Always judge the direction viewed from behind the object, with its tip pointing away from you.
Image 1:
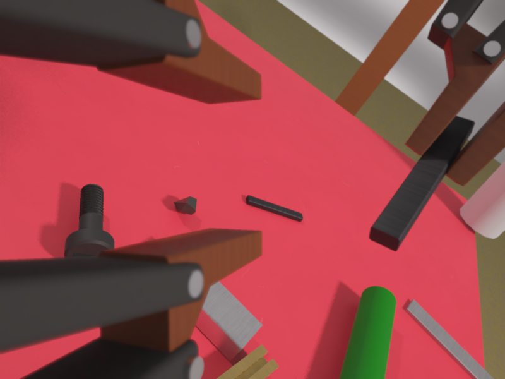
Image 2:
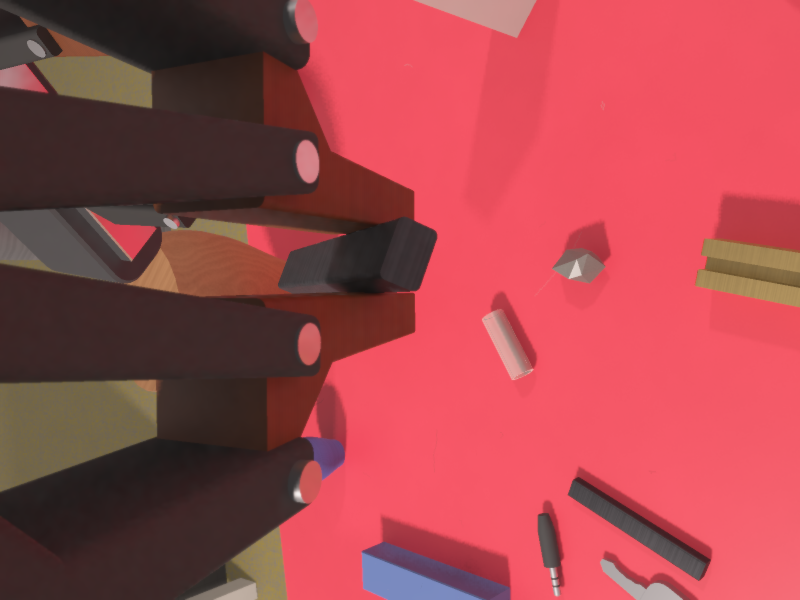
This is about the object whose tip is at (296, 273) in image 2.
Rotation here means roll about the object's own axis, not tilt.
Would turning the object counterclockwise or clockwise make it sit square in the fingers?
Counterclockwise
